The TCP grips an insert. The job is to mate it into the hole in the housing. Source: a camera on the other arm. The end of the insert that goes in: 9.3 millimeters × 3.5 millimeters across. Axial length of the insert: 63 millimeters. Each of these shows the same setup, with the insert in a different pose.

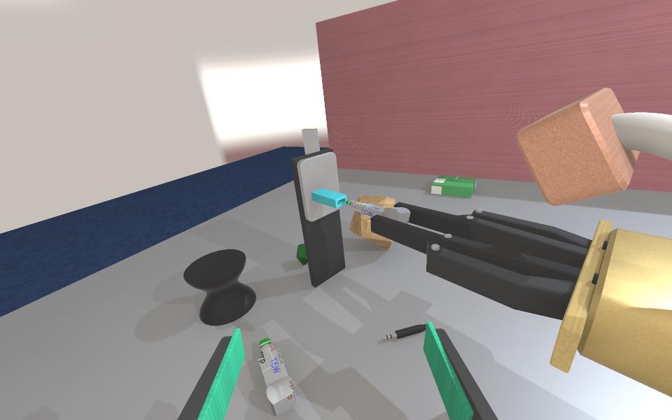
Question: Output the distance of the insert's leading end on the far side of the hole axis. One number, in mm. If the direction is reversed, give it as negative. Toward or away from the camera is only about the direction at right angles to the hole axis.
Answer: 5.1

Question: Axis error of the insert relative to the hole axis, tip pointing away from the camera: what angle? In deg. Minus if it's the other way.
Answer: 3
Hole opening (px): (341, 201)

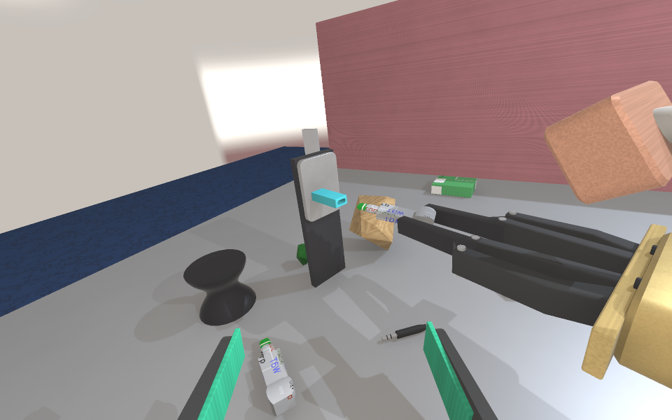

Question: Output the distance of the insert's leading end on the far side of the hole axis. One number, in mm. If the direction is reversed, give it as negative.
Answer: -2.5

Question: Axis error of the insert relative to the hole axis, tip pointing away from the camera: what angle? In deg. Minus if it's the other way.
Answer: -24
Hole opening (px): (341, 201)
